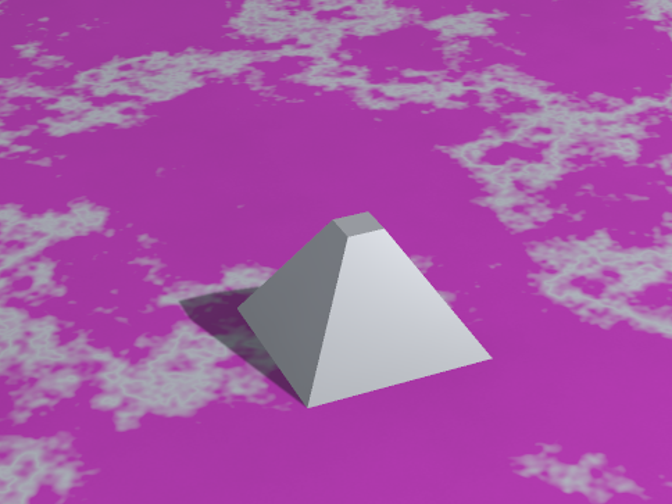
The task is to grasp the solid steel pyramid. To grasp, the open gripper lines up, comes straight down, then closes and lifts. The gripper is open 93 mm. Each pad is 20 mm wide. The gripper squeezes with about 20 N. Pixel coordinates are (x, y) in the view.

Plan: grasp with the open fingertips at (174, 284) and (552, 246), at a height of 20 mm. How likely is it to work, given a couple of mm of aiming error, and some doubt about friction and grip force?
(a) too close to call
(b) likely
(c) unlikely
a
